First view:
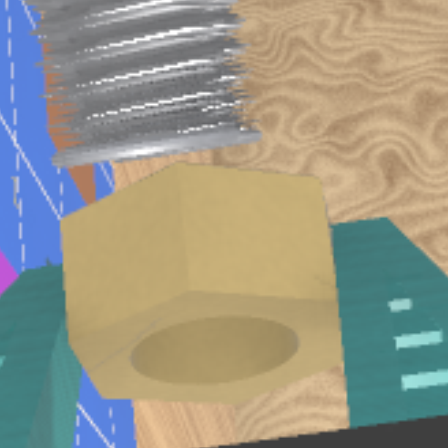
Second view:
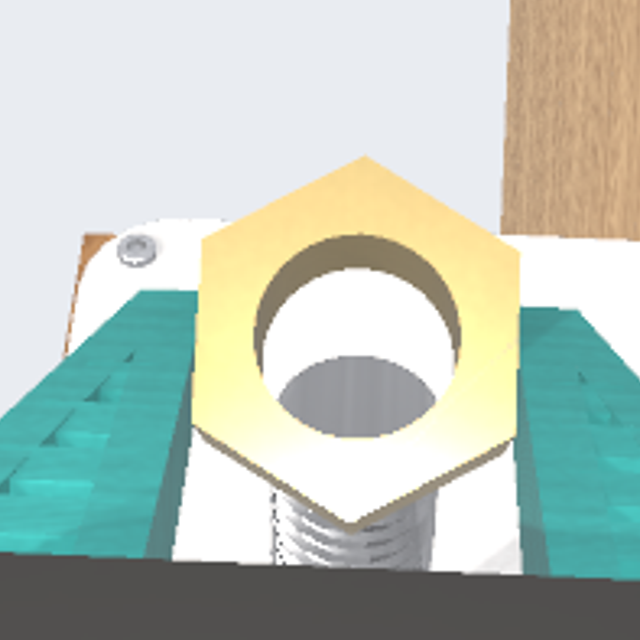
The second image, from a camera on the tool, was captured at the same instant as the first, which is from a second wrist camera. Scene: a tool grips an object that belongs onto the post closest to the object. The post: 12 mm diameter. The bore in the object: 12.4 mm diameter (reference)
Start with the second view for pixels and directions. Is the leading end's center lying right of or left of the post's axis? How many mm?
0.2 mm left
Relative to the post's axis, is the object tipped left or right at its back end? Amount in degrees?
0.6° left
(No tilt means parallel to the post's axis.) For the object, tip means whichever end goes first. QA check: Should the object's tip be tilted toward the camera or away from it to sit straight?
The tip should be tilted 29.7° toward the camera.
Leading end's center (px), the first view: (201, 229)
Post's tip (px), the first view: (187, 152)
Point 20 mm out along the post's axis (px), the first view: (227, 411)
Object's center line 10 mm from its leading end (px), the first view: (214, 349)
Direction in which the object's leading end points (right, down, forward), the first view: [-0.11, -0.90, 0.43]
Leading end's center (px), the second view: (358, 363)
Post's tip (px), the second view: (357, 418)
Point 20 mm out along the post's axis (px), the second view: (367, 214)
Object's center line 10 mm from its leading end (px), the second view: (357, 336)
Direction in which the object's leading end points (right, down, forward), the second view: [-0.02, 0.17, 0.98]
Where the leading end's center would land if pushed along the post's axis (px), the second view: (355, 418)
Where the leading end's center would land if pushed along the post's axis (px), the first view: (189, 151)
